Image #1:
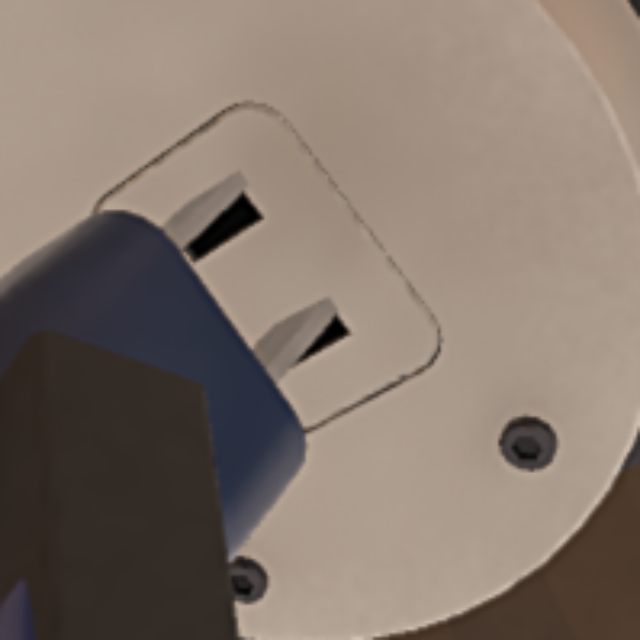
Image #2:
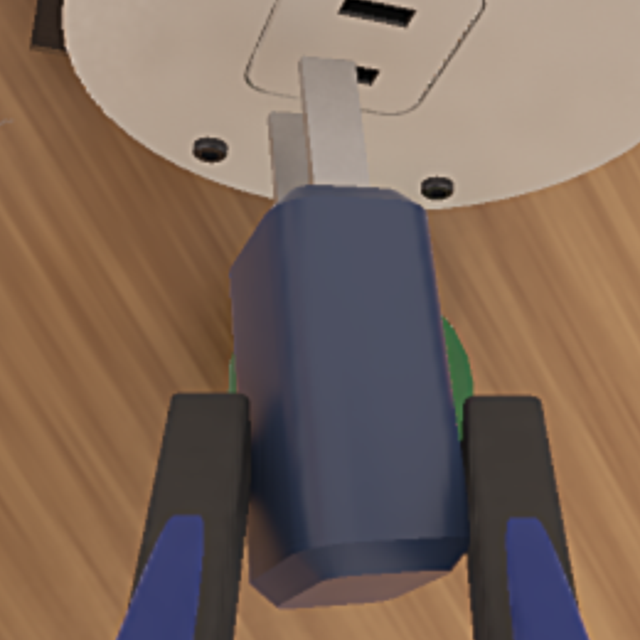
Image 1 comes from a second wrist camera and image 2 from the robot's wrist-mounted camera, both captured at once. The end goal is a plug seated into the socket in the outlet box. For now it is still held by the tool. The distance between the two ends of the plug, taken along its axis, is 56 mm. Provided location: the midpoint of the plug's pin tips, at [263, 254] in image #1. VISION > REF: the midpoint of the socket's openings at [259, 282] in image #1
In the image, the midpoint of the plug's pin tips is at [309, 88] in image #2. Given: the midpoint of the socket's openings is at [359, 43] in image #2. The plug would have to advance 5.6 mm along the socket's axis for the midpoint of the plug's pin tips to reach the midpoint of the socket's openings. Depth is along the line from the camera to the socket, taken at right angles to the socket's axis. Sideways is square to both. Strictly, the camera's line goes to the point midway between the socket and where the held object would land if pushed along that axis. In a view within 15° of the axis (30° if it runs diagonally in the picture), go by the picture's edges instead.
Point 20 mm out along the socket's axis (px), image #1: [180, 388]
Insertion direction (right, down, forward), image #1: [0.41, -0.42, 0.81]
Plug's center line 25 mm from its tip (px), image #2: [329, 289]
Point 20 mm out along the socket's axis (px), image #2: [357, 191]
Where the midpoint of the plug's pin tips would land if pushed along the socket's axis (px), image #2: [310, 48]
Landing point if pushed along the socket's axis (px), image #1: [284, 227]

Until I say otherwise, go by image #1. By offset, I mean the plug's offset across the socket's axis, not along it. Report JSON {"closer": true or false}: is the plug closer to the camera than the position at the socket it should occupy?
{"closer": true}

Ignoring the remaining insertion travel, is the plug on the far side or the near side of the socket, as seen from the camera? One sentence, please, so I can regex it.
It is on the near side.

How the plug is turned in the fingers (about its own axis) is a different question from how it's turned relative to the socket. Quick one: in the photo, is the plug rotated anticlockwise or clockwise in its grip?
It's rotated clockwise in its grip.

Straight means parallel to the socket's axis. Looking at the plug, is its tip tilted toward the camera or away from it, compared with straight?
toward

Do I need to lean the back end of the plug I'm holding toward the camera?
Yes.

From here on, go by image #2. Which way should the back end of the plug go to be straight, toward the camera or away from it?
Toward the camera, by 4°.

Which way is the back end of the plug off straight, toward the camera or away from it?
Away from the camera, by 4°.

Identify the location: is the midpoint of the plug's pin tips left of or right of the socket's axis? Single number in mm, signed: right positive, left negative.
-6

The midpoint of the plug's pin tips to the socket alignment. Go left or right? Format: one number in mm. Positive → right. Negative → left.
6
